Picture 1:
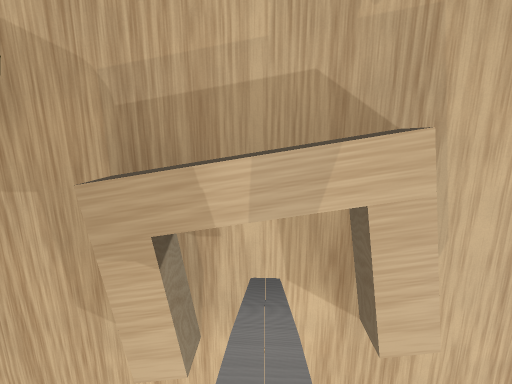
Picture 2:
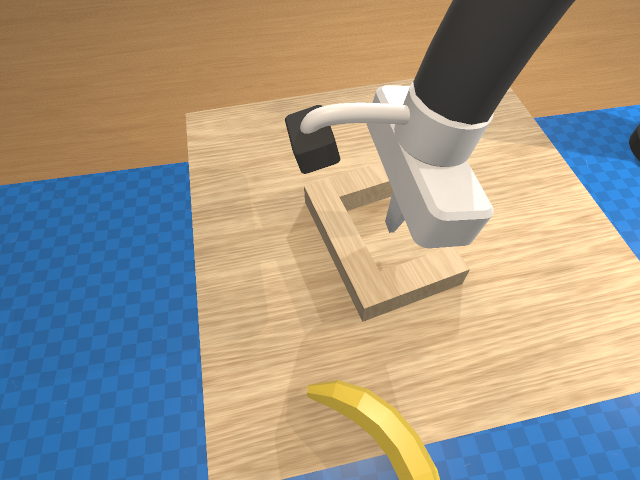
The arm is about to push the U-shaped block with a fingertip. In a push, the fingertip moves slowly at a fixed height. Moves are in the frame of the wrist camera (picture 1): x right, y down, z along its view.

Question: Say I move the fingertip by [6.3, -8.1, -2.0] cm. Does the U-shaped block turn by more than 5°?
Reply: Yes
